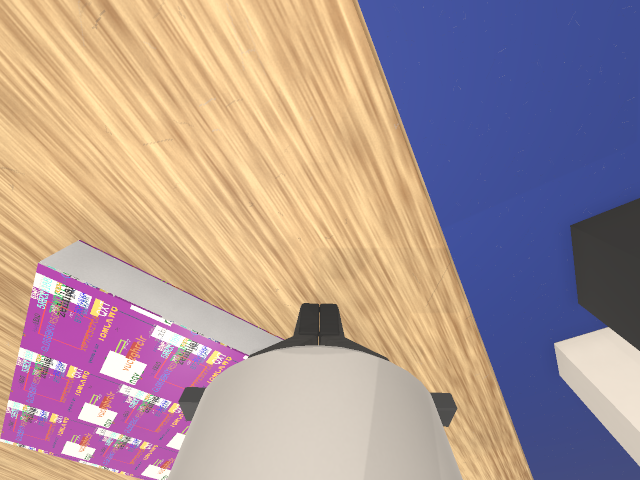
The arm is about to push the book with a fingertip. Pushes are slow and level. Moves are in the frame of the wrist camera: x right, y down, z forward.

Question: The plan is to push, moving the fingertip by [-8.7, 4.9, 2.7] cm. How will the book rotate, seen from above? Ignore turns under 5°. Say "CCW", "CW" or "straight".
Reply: straight

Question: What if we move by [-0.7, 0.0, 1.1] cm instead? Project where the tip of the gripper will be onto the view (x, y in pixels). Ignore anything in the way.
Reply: [306, 306]

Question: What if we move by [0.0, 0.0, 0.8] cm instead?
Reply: [319, 307]
